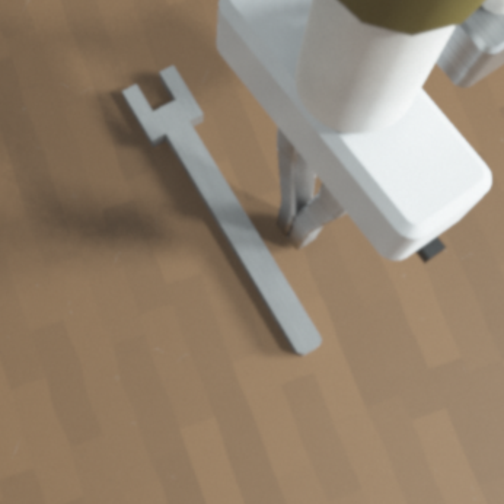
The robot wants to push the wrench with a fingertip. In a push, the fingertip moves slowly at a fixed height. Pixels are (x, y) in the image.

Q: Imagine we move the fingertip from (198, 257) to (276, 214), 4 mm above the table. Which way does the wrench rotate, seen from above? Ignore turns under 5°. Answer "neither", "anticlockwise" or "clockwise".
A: anticlockwise
